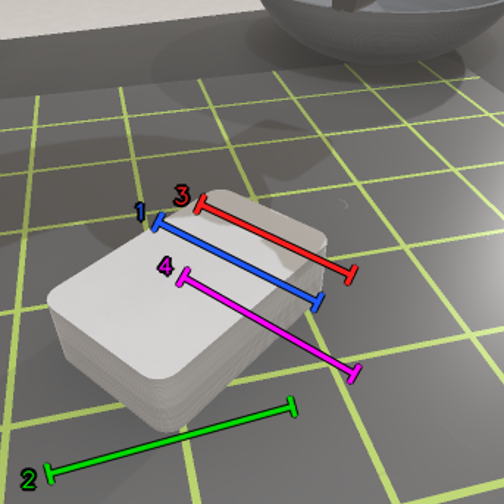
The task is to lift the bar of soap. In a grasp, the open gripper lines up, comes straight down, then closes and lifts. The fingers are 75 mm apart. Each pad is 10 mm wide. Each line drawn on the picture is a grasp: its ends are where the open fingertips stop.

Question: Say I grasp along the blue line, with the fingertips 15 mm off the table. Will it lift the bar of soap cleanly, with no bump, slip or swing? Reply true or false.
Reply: true
